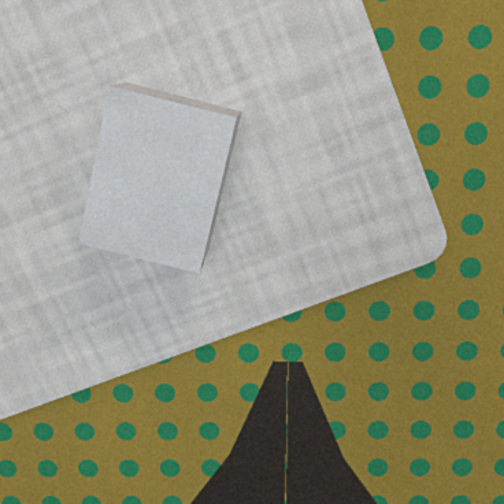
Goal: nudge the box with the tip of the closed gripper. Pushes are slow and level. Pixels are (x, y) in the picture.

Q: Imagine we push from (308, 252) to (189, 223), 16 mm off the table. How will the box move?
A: It slides, and turns clockwise by about 15° (seen from above).

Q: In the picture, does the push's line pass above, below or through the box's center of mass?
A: Below it

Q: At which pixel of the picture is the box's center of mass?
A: (162, 175)

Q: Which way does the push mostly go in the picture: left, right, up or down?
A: left
